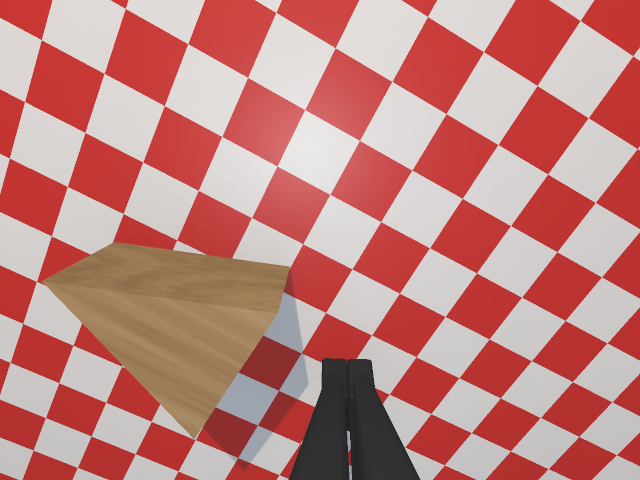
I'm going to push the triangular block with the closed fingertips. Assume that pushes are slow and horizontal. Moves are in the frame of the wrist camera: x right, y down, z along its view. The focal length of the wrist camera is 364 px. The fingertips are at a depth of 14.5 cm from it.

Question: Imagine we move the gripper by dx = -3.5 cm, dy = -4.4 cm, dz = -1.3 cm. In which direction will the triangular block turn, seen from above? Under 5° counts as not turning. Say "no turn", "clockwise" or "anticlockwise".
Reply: anticlockwise

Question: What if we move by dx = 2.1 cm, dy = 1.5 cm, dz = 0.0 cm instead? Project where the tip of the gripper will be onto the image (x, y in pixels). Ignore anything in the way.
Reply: (397, 413)

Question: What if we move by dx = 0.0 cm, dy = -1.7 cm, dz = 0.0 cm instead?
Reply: (345, 332)
